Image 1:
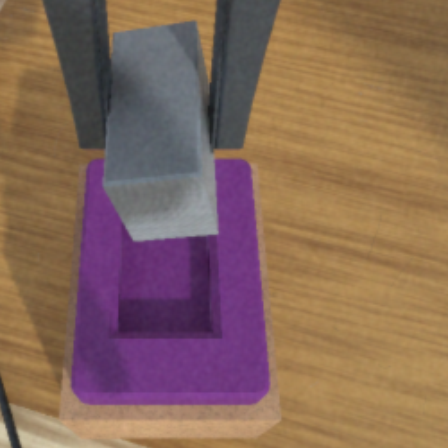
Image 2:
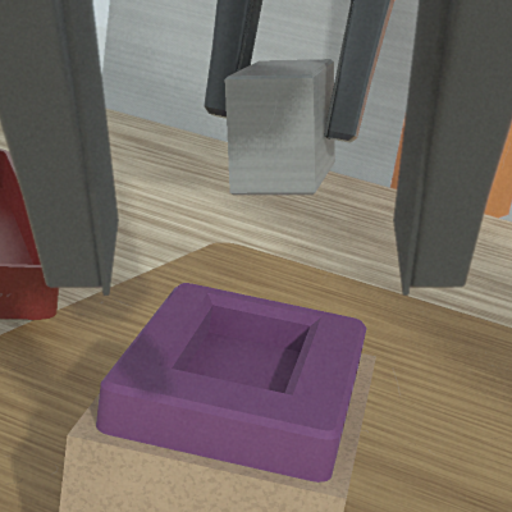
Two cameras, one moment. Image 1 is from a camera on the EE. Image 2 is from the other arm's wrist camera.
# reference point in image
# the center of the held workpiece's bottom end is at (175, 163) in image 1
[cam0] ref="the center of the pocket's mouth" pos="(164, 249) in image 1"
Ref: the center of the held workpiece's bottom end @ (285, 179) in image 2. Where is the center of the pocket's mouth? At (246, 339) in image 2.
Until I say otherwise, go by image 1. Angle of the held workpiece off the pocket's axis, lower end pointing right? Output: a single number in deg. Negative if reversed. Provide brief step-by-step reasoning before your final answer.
Lower end at (175, 163)
20 mm back along its center line: (155, 104)
If it were straight, that would be at (177, 106)
The difference has a component of 22.1 px left
At about 5.47 px/mm, that's 22.1 / 5.47 = 4.0 mm
Its top leans asin(4.0 / 20) = 12° that way, so its lower end points right
So: 12
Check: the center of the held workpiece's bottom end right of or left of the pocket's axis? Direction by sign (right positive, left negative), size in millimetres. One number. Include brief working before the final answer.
Lower end at (175, 163), pocket at (164, 249)
Gap along the axis ≈ 35.0 mm
Pushed straight in, it lands at (172, 231)
Its miss has a component of 7.1 px right
Scale that way ≈ 3.81 px/mm
Offset = 7.1 / 3.81 = 1.9 mm
So: 1.9
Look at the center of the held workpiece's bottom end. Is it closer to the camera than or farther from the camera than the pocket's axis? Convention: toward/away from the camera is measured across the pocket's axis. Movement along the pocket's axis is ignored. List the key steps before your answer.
Image 1: lower end at (175, 163), pocket at (164, 249)
Image 2: lower end at (285, 179), pocket at (246, 339)
Let g be the gap along the axis, d the offset away from image 1's camera, and s the offset to the right in image 1
s ≈ 1.9 mm
In image 1 it looks 18.1 mm out along the axis: 0.38 g + 0.92 d - 0.01 s = 18.1
In image 2 it looks 34.2 mm out along the axis: 0.93 g + 0.37 d - 0.06 s = 34.2
Solving: g = 34.8 mm, d = 5.3 mm
So: Farther
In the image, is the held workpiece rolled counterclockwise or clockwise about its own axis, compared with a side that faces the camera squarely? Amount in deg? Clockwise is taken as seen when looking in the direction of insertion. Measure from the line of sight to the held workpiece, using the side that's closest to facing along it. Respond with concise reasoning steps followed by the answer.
Across its lower end, its midline runs from (139, 167) to (211, 159)
Square to the camera, that would run from (140, 174) to (210, 151)
So it's rolled about 15° clockwise
So: Clockwise, 15 degrees
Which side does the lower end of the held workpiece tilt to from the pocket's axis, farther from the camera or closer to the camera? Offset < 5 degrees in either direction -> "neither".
neither
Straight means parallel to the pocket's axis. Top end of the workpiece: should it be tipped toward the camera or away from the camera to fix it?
toward
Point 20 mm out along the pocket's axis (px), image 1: (165, 215)
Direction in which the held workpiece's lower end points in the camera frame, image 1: [0.20, 0.51, 0.84]
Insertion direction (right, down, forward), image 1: [0.00, 0.49, 0.87]
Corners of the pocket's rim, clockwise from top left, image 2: (214, 297), (311, 317), (284, 389), (169, 363)
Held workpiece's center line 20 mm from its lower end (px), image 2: (283, 81)
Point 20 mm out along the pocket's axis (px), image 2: (260, 252)
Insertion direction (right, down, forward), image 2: [-0.16, 0.91, 0.38]
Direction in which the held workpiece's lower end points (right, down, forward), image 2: [0.04, 0.95, 0.32]
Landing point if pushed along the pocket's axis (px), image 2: (259, 333)
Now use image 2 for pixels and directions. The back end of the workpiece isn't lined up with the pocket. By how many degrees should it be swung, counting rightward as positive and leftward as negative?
+11°
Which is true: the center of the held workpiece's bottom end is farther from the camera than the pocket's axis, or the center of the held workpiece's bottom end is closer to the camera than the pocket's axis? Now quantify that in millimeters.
Farther, 4.8 mm
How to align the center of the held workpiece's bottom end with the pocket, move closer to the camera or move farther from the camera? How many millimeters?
Closer, 4.8 mm
